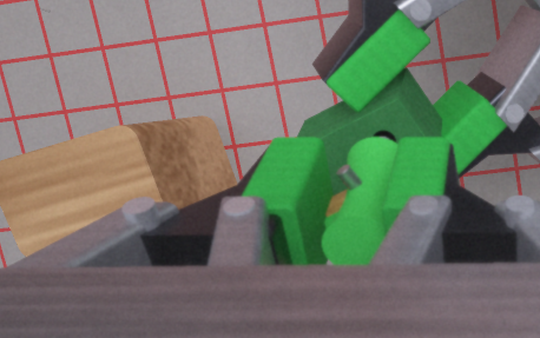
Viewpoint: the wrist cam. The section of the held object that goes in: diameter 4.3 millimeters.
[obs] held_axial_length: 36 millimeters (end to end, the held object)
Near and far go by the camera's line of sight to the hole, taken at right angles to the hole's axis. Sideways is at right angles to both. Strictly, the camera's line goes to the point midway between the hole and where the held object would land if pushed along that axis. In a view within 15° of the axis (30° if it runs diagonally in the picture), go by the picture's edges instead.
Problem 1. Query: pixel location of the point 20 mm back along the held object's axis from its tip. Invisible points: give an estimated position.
(371,196)
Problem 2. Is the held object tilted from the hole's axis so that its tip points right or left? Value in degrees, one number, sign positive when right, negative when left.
-1.4
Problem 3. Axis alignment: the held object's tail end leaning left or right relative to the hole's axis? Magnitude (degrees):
1.4° right
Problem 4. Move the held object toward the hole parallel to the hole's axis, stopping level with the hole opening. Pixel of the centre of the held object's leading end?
(384,141)
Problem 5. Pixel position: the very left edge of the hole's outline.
(373,137)
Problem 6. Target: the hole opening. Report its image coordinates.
(384,140)
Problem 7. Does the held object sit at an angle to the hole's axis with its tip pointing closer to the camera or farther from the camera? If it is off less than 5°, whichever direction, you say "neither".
neither
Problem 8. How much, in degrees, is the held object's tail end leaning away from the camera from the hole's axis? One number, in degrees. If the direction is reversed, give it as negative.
-1.3
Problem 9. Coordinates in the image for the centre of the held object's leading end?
(383,144)
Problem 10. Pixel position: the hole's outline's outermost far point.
(381,149)
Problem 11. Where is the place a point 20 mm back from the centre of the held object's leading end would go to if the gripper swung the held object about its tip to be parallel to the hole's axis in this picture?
(368,197)
